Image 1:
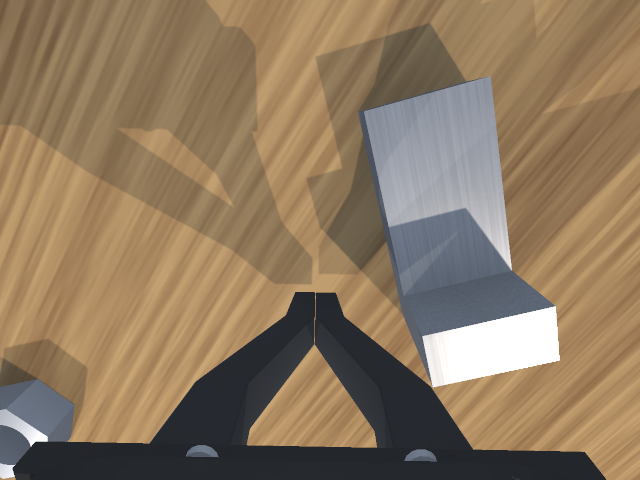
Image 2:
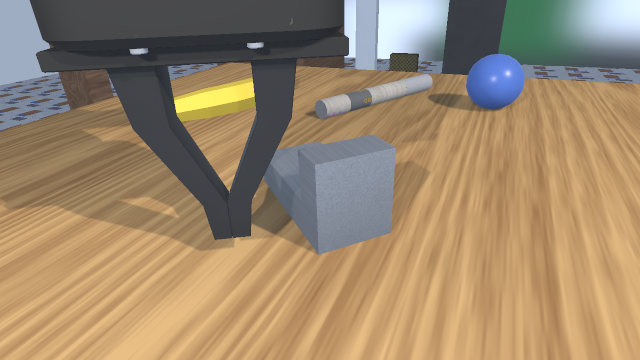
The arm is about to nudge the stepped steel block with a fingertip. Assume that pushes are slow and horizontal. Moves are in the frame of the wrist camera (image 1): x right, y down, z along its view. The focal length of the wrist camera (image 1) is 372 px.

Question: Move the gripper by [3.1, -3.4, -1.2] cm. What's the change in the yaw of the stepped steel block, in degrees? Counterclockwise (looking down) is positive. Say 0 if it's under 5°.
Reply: -24

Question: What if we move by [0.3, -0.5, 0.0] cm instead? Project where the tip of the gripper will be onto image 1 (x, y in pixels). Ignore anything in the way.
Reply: [322, 291]

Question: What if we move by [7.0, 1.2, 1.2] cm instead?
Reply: [496, 331]

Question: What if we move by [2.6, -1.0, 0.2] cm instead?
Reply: [387, 277]
